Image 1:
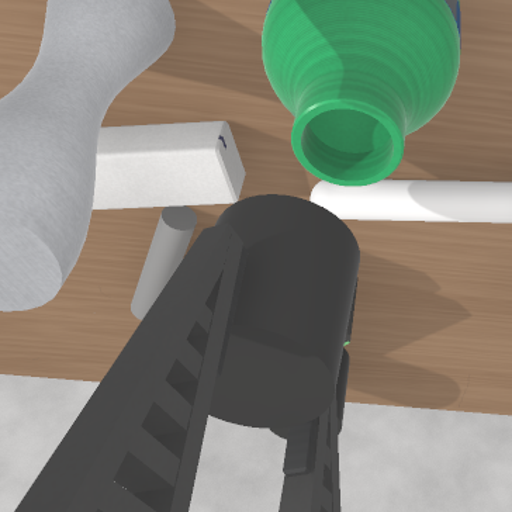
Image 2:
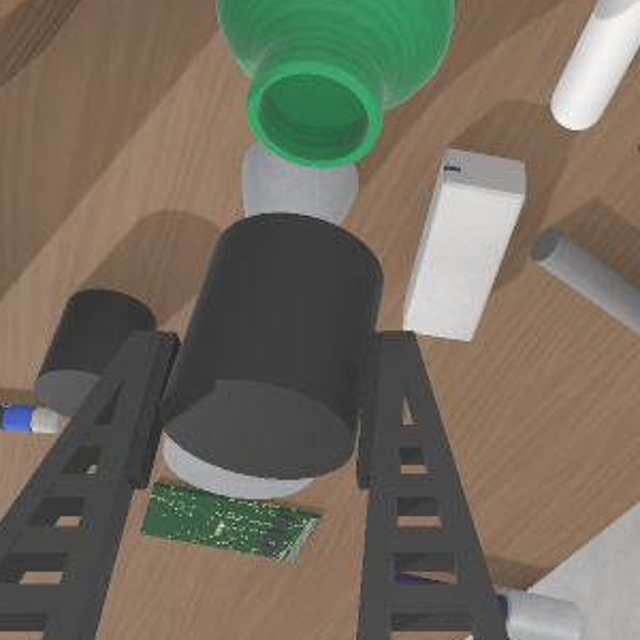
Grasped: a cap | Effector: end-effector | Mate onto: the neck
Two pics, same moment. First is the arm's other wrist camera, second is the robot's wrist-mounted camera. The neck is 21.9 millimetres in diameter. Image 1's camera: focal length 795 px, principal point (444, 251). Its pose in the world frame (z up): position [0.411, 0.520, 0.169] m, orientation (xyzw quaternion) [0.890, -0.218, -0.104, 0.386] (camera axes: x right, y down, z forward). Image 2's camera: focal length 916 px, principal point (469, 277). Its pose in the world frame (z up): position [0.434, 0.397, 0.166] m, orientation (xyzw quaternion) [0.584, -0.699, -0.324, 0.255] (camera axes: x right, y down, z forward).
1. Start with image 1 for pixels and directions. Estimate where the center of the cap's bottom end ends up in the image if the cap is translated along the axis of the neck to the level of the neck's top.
(306, 156)
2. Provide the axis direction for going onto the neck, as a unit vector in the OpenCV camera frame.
[0.02, -0.73, 0.68]
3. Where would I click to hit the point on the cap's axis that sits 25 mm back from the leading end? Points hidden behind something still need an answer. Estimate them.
(254, 363)
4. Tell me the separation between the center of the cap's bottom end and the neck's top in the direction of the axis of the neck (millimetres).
24.9 mm
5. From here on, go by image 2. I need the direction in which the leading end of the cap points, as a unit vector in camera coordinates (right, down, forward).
[0.08, -0.77, 0.64]
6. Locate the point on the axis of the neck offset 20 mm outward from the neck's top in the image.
(295, 206)
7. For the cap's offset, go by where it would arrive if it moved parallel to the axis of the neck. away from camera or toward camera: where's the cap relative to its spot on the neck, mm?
away from camera, 8.4 mm
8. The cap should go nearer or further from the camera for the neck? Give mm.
Nearer, 8.4 mm.
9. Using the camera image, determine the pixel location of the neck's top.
(313, 119)
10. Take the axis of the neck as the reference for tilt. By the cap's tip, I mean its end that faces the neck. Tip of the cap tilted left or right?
Right
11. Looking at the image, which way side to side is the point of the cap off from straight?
Right
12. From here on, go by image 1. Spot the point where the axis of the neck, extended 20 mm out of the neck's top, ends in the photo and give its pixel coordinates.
(336, 219)
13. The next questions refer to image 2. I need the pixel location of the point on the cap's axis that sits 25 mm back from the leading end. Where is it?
(263, 412)
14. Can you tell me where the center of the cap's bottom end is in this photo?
(299, 270)
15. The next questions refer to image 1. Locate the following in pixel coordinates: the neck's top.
(347, 146)
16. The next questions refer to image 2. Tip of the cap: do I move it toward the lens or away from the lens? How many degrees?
Away from the lens, 2°
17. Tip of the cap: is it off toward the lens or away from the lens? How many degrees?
Toward the lens, 2°
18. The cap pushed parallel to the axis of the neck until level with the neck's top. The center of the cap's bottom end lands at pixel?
(321, 160)
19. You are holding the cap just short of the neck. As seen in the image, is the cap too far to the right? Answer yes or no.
Yes
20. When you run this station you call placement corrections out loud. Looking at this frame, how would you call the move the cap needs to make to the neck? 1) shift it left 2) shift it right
1
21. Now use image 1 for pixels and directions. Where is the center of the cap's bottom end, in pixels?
(287, 249)
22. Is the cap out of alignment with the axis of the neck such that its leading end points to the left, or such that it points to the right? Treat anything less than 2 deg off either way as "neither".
right
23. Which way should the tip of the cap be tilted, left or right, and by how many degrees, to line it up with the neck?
Left, 3 degrees
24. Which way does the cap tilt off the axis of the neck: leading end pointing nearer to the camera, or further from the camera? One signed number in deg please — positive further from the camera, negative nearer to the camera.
2
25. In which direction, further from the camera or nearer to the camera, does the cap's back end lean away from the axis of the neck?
nearer
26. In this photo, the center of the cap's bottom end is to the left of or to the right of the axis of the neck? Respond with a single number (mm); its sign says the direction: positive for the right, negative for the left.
-7.4
